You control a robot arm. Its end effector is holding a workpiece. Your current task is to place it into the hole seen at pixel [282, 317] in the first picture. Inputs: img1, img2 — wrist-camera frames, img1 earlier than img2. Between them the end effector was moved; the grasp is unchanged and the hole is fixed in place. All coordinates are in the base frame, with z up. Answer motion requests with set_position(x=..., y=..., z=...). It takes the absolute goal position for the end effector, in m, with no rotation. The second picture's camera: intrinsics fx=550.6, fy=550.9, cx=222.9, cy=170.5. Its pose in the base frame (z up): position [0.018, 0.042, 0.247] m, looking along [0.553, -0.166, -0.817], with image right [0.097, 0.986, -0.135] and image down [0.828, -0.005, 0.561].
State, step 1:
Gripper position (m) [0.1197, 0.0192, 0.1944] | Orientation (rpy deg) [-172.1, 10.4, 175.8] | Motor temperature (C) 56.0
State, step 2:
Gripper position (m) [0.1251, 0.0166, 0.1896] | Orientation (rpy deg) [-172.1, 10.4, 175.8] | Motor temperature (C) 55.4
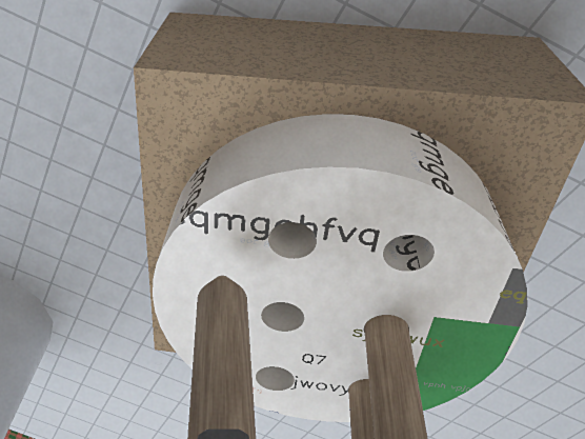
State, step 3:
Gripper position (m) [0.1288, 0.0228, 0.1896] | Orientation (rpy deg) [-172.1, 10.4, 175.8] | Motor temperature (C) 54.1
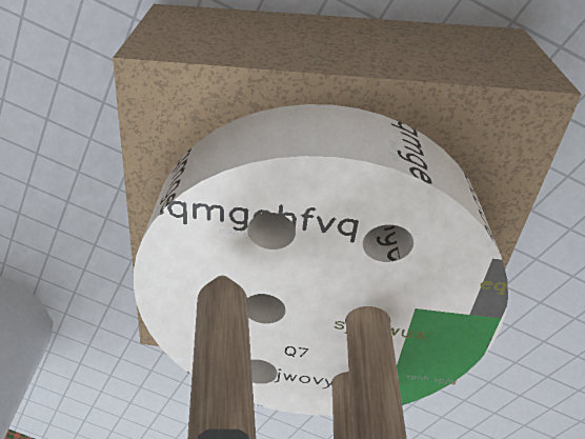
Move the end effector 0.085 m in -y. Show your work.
Now at [0.1288, 0.0228, 0.1896]
Move by [0.0000, -0.0850, 0.0000]
x: 0.1288 + 0.0000 = 0.1288
y: 0.0228 - 0.0850 = -0.0622
z: 0.1896 + 0.0000 = 0.1896
=> set_position(x=0.1288, y=-0.0622, z=0.1896)

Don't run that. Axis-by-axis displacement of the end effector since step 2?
[0.0037, 0.0062, 0.0000]
